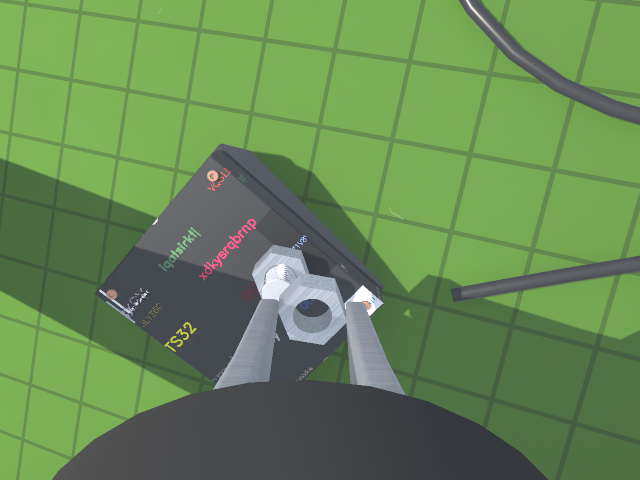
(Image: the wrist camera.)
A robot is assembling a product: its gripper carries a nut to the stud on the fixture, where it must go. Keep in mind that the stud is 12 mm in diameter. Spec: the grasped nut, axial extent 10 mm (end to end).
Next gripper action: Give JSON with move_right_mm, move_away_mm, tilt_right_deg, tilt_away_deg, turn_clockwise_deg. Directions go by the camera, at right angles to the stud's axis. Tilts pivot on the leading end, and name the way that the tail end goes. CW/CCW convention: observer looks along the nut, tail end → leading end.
{"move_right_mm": -11.9, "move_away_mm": 3.2, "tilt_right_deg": -1, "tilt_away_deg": -3, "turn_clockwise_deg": 0}
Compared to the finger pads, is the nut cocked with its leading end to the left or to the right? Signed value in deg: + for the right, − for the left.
-1
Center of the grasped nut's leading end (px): (312, 300)
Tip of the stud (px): (278, 294)
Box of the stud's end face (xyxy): [261, 279, 294, 309]
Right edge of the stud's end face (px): (294, 296)
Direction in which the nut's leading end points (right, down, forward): [-0.01, -0.36, 0.93]
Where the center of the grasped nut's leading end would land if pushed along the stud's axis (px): (312, 289)
